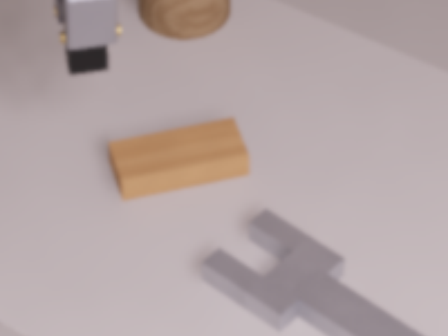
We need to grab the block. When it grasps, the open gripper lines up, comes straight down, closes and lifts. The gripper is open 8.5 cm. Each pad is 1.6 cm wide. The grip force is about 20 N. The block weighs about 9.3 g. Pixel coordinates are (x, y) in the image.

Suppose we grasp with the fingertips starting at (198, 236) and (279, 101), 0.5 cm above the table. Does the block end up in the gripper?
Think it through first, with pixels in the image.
Way in: clear.
The fingers overlap it by 0.8 cm from their tips.
They meet a corner or a slope.
That's too steep for friction to hold.
Answer: No
